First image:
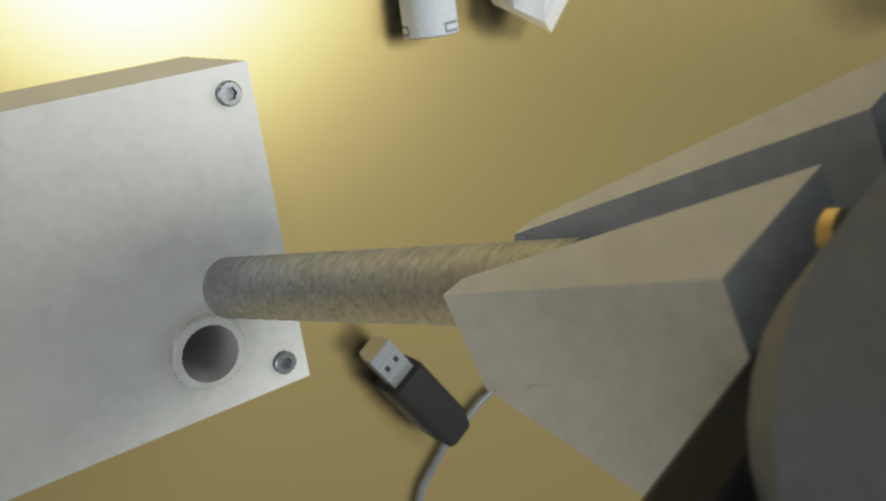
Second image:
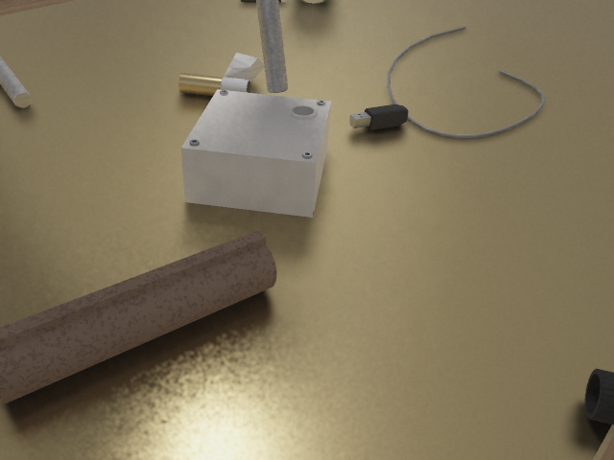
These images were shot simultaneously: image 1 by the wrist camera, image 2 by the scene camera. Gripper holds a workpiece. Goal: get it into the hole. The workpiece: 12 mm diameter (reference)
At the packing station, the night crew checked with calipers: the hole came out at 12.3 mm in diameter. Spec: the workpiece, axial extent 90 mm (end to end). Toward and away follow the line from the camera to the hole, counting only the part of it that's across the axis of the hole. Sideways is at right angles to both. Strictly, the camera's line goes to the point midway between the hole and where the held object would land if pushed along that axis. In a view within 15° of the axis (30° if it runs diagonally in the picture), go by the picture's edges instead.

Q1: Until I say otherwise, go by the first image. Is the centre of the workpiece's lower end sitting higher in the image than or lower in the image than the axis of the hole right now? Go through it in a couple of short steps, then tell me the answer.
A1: Tip at [228, 287], hole at [210, 353]
Gap along the axis ≈ 9.0 mm
Pushed straight in, it lands at [209, 278]
Its miss has a component of 64.8 px toward the top of the picture
Scale that way ≈ 4.99 px/mm
Offset = 64.8 / 4.99 = 13.0 mm
So: Higher
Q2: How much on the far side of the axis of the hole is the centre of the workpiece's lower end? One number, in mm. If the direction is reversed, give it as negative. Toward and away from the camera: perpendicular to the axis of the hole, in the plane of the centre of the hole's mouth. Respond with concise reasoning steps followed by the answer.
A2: The first image: tip at [228, 287], hole at [210, 353]
The second image: tip at [277, 90], hole at [303, 110]
Let g be the gap along the axis, d the offset away from the first image's camera, and s the offset downward in the first image
s ≈ -13.0 mm
In the first image it looks -4.6 mm out along the axis: 0.48 g + 0.88 d + 0.06 s = -4.6
In the second image it looks 10.3 mm out along the axis: 0.91 g + 0.25 d - 0.34 s = 10.3
Solving: g = 9.0 mm, d = -9.3 mm
So: -9.3
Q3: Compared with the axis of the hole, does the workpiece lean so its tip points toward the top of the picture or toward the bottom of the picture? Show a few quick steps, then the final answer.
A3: Tip at [228, 287]
50 mm back along its center line: [392, 285]
If it were straight, that would be at [362, 356]
The difference has a component of 76.3 px toward the top of the picture
At about 6.44 px/mm, that's 76.3 / 6.44 = 11.8 mm
Its rear end leans asin(11.8 / 50) = 14° that way, so its tip points toward the bottom of the picture
So: Down
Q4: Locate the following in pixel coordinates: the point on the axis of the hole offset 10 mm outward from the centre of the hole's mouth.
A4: [231, 367]
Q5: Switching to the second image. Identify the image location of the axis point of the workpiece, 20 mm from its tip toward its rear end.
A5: [273, 55]
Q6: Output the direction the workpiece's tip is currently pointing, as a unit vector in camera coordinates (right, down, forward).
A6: [0.10, 0.90, 0.43]
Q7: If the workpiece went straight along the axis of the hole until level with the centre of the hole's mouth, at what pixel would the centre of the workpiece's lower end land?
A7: [277, 105]
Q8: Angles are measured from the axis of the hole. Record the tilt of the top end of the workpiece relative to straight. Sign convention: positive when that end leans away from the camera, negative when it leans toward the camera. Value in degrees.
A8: 11°
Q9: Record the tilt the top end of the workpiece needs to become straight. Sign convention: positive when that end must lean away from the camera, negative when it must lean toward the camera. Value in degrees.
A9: -11°
